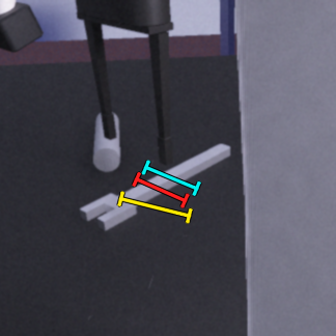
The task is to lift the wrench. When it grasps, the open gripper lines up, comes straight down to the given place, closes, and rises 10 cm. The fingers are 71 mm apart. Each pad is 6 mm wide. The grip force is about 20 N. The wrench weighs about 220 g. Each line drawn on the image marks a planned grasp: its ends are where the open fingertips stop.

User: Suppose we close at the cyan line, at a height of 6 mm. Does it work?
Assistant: Yes.
